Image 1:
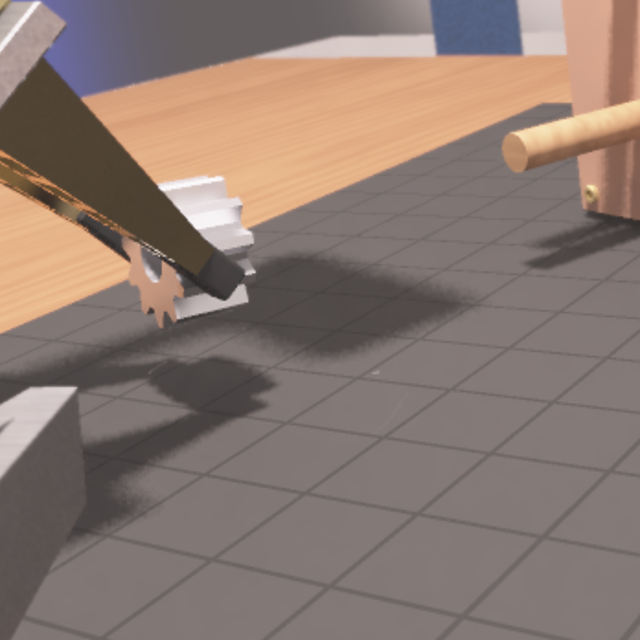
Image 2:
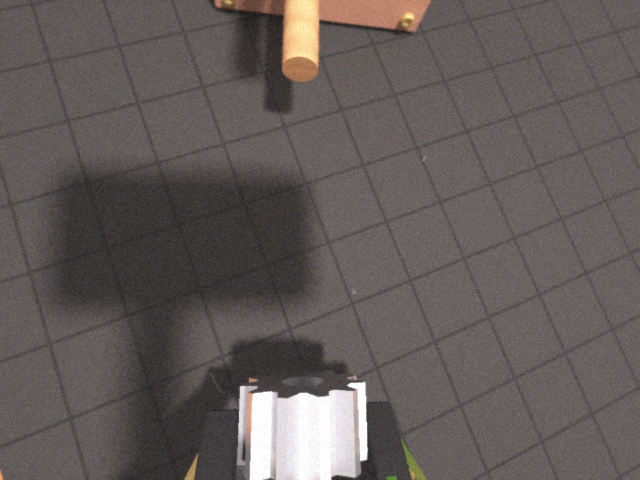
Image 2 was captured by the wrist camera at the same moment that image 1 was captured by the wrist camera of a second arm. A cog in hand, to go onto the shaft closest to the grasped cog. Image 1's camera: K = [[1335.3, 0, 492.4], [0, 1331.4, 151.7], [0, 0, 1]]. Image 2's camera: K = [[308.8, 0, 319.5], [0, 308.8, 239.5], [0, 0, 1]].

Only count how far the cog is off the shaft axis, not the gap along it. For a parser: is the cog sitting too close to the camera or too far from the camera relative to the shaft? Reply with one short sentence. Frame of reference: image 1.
It is too close to the camera.

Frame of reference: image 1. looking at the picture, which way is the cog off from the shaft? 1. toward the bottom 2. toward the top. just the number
1

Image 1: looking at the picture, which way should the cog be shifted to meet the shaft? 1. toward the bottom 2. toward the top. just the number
2

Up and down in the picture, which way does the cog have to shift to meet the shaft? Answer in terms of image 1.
Up

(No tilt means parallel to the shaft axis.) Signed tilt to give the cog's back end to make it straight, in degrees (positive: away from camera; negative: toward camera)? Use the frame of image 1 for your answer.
+2°

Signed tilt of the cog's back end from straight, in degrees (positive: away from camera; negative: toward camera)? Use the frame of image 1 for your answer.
-2°

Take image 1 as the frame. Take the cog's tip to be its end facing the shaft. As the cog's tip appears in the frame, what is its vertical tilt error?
Tip tilted down

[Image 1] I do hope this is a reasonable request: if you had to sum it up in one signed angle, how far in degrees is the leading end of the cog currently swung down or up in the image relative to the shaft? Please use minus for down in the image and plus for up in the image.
-3°

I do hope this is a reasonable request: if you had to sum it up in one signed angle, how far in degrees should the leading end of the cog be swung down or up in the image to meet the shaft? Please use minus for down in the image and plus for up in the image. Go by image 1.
+3°
